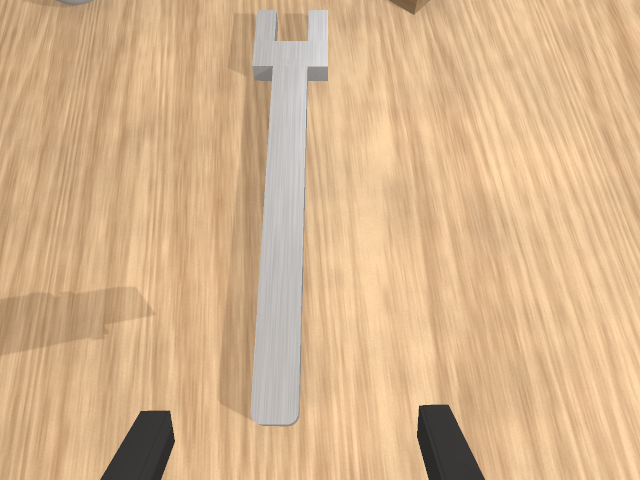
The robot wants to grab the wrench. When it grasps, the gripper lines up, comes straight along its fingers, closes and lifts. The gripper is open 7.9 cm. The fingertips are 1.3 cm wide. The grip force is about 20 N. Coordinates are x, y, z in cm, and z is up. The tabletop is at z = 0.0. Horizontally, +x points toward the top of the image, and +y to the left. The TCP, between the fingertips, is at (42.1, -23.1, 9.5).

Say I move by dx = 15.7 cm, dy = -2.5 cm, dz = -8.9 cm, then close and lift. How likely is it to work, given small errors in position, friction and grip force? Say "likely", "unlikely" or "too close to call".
unlikely

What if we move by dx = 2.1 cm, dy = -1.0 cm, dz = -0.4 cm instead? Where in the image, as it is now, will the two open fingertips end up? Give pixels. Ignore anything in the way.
(213, 361) and (440, 356)

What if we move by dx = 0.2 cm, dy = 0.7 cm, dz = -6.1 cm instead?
(197, 428) and (376, 424)

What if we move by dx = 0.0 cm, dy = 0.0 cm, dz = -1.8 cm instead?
(187, 429) and (408, 424)
